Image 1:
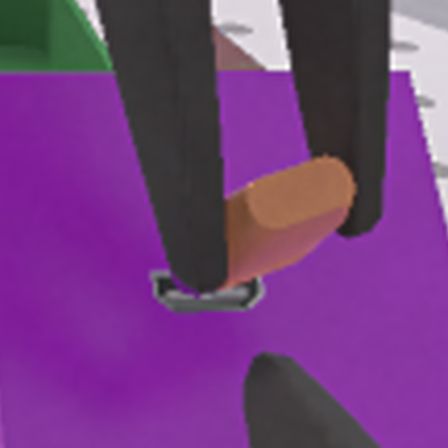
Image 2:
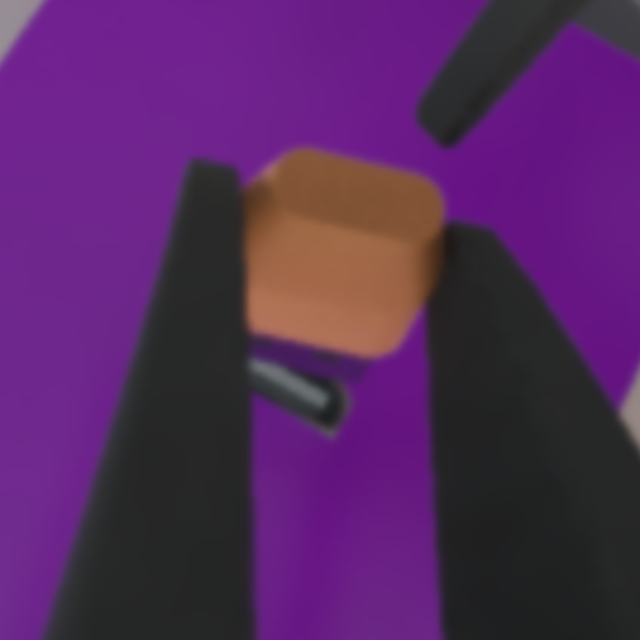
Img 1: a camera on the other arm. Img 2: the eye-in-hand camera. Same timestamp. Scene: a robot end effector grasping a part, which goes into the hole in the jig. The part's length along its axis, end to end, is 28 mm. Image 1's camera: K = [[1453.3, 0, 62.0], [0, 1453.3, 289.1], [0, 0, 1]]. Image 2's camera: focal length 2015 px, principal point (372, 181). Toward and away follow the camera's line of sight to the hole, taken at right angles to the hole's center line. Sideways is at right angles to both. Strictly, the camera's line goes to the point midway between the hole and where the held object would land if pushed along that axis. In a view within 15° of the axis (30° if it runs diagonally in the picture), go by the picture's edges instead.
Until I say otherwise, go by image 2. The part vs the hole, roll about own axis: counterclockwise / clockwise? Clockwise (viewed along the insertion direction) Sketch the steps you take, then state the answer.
Across its tip, its midline runs from (211, 329) to (362, 363)
Matched to the hole, that would run from (219, 309) to (355, 384)
So it's rolled about 18° counterclockwise
=> Counterclockwise
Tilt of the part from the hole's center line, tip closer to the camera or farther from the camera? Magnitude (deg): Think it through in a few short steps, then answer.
Tip at (287, 346)
20 mm back along its center line: (336, 243)
If it were straight, that would be at (332, 263)
The difference has a component of 19.2 px farther from the camera
At about 11.08 px/mm, that's 19.2 / 11.08 = 1.7 mm
Its rear end leans asin(1.7 / 20) = 5° that way, so its tip points closer to the camera
=> Closer, 5 deg
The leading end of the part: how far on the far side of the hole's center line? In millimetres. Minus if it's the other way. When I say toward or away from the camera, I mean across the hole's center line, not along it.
0.0
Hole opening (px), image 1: (209, 290)
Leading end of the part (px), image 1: (222, 272)
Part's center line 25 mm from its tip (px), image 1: (291, 202)
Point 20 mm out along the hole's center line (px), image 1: (253, 227)
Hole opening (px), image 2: (275, 369)
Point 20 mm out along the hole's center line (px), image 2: (317, 291)
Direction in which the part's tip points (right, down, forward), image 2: [-0.24, 0.49, 0.84]
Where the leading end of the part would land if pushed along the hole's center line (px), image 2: (274, 369)
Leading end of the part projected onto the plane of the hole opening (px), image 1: (209, 290)
